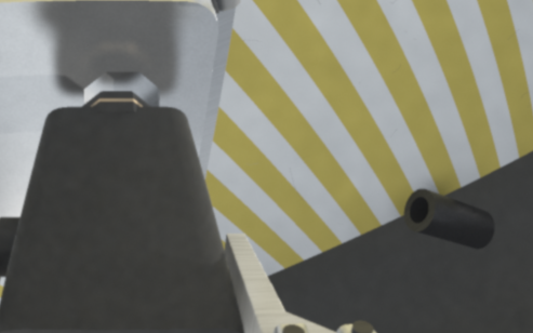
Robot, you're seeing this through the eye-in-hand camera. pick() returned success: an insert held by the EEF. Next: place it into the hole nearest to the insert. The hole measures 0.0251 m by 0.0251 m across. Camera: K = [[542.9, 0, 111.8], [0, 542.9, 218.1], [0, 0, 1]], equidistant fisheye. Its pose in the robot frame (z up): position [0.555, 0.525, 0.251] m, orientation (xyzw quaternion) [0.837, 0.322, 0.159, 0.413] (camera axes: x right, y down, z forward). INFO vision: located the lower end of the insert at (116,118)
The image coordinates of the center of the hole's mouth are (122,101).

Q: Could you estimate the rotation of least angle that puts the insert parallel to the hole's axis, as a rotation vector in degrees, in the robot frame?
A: [0, 0, 0]
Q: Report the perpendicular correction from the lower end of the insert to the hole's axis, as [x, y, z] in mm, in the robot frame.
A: [1.7, 1.1, 0.0]
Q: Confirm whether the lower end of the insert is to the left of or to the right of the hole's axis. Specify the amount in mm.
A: Left, 2.0 mm
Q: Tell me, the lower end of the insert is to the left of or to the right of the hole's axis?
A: Left
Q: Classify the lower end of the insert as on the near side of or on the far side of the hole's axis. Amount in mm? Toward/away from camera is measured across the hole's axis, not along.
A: Near side, 0.4 mm
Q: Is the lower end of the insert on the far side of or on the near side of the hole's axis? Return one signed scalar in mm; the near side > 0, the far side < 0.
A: 0.4
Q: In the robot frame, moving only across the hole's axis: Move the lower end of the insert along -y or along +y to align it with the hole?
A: +y
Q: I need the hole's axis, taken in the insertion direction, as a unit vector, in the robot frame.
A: [0.00, 0.00, -1.00]
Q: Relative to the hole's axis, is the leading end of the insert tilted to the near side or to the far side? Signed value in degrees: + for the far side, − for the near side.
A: 0
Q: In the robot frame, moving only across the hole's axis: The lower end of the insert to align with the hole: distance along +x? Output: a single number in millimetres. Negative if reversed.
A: 1.7
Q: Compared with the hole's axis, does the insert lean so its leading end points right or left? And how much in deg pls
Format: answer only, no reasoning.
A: 0°
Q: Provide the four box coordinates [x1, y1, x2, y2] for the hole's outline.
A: [84, 71, 160, 128]
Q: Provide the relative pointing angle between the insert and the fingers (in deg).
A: 25°
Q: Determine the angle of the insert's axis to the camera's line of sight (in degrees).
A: 42°
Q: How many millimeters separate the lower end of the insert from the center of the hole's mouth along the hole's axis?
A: 9.0 mm
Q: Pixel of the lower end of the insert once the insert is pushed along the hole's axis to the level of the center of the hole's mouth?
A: (116,100)
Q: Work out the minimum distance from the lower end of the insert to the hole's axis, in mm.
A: 2.0 mm
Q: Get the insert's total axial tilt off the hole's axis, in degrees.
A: 0°
